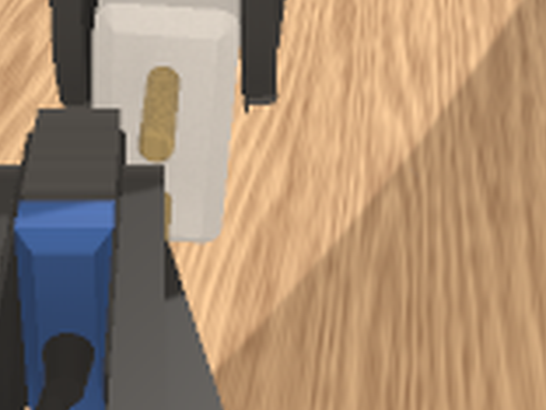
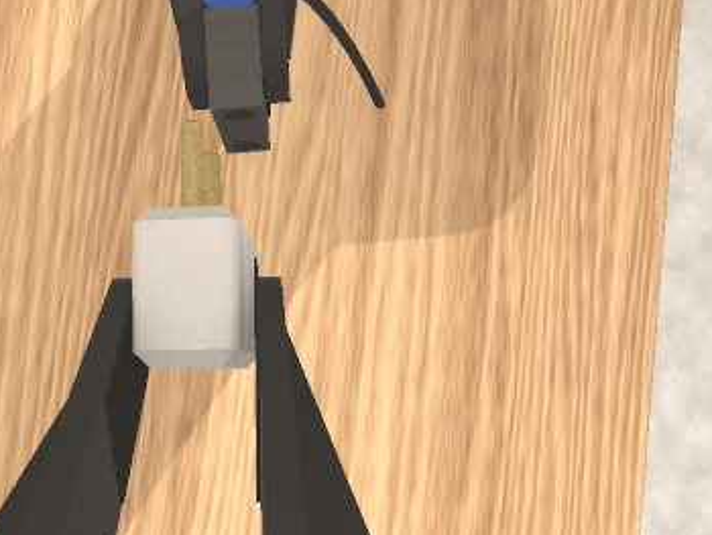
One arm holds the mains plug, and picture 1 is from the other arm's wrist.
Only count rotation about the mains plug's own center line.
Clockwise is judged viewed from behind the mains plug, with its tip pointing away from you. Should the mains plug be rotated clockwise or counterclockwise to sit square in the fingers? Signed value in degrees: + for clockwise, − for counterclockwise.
7
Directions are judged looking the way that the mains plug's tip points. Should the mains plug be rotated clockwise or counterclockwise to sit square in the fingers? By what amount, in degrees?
7° clockwise
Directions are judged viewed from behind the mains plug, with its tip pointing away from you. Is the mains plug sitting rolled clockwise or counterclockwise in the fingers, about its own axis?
counterclockwise
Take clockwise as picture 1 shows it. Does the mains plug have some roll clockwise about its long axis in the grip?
yes
